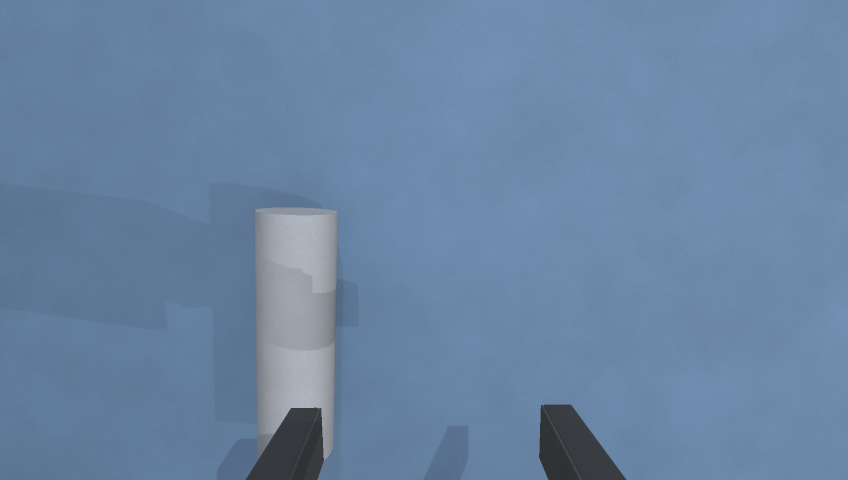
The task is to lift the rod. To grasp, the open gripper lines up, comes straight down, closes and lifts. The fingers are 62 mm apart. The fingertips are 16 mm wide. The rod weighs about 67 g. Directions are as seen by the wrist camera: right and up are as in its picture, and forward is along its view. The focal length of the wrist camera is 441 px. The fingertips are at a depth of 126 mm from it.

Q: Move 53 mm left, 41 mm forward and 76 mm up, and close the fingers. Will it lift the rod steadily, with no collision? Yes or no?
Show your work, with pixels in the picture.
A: Open fingertips: [206, 184] and [370, 182]
Their height above the table: 18 mm
Way in: clear.
Between the pads: nothing. They close 2 mm to the side of it.
Answer: No
